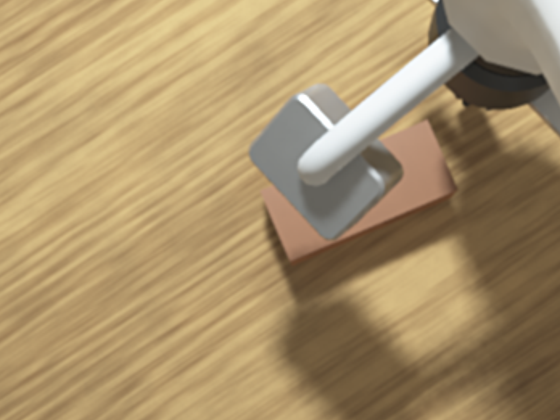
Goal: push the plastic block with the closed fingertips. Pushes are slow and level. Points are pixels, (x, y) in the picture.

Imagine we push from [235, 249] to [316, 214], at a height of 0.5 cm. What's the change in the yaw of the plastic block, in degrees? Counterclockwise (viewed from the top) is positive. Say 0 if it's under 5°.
0
